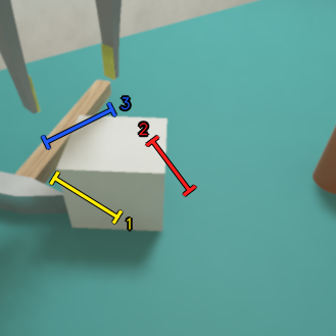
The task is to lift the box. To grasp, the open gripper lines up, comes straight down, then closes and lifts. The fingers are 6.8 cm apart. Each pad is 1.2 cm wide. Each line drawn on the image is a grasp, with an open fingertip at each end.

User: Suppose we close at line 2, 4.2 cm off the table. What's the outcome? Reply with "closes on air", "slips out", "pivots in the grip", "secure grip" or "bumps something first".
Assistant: bumps something first
